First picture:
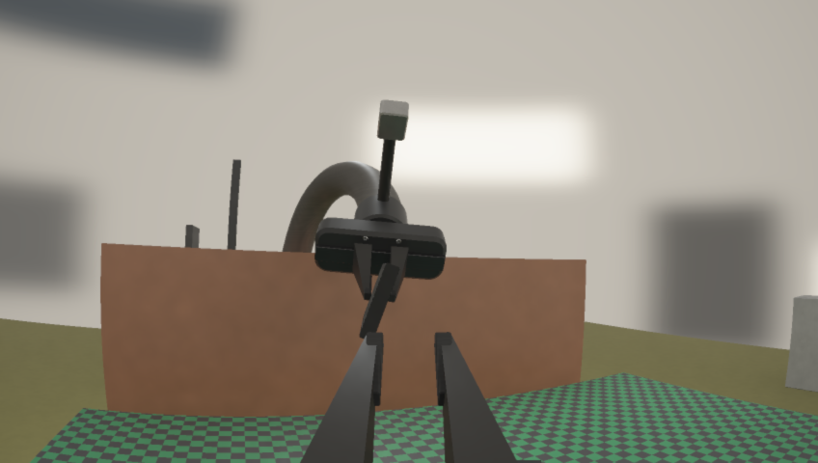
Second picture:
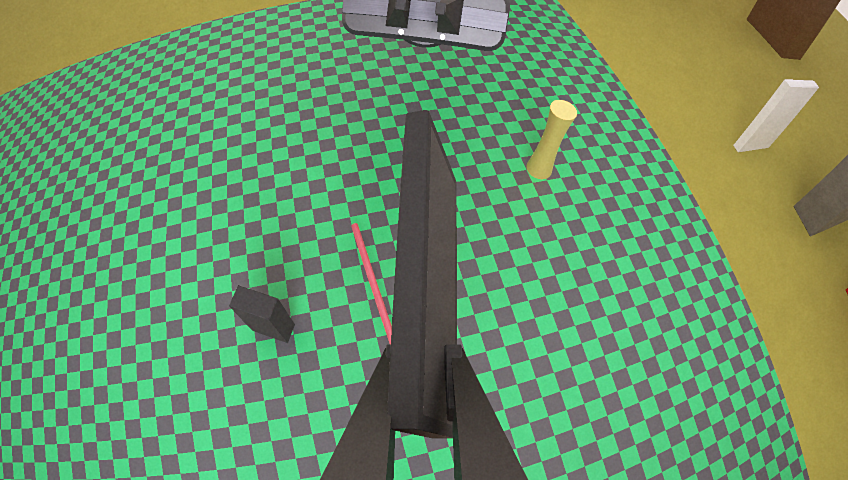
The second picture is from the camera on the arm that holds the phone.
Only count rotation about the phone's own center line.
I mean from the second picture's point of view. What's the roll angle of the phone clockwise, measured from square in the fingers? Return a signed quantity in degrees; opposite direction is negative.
-16
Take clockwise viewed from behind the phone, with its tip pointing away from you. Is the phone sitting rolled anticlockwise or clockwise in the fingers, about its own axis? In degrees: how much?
Anticlockwise, 16 deg
